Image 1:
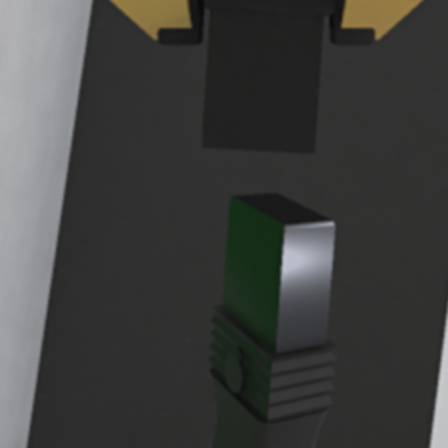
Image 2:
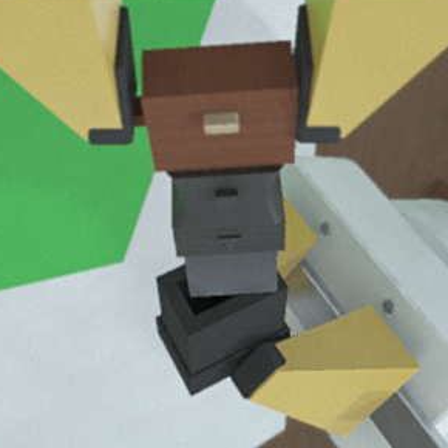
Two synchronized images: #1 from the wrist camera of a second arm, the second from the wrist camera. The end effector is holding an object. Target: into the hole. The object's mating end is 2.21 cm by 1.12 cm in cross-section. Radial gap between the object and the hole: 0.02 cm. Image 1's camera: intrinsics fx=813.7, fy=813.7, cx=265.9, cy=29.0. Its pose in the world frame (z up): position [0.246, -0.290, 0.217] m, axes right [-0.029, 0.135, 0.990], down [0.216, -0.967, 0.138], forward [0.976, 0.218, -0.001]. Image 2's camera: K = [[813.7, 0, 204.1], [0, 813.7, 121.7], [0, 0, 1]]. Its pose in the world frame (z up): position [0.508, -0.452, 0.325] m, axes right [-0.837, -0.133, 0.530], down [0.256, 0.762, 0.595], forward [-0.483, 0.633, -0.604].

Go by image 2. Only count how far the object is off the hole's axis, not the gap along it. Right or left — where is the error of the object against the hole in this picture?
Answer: Right
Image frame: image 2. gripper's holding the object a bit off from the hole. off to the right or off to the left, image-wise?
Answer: to the right
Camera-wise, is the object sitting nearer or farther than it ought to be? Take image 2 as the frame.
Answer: nearer
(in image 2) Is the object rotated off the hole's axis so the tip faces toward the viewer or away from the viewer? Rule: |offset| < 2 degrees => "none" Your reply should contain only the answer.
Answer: none
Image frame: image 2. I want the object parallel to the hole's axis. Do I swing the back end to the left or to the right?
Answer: right
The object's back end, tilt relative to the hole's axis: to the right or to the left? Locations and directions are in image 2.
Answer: left
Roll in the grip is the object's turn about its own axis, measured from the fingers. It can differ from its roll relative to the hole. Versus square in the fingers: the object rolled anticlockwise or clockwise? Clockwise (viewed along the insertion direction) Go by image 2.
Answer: anticlockwise
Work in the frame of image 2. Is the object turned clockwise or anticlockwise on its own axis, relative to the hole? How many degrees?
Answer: 26 degrees clockwise
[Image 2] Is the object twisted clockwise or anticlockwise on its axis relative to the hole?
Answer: clockwise
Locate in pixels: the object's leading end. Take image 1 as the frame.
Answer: (280, 207)
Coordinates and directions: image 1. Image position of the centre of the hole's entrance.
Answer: (253, 137)
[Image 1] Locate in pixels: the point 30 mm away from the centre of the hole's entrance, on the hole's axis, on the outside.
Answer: (243, 289)
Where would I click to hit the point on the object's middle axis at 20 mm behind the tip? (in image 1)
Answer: (273, 306)
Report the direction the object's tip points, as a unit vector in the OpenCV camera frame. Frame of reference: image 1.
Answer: [0.07, -1.00, -0.05]
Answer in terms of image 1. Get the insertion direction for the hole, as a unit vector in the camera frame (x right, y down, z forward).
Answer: [0.07, -1.00, -0.01]
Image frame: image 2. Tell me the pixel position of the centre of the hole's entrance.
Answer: (221, 281)
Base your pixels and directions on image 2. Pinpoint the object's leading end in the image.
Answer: (232, 275)
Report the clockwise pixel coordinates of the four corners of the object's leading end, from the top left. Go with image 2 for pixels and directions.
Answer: (191, 259), (271, 254), (274, 291), (192, 296)
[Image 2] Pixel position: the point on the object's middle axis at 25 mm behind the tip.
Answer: (228, 224)
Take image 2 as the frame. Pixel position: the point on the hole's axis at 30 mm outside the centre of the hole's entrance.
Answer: (220, 222)
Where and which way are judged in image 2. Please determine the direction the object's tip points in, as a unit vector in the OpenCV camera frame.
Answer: [0.06, 0.63, 0.78]
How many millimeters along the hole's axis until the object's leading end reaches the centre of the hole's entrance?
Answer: 13.5 mm
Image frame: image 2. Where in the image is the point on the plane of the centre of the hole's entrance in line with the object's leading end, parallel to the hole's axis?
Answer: (232, 299)
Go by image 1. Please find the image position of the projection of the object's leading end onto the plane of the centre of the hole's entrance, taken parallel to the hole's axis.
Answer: (285, 139)
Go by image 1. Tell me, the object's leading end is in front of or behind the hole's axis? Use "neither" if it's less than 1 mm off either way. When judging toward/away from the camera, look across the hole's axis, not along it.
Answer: neither
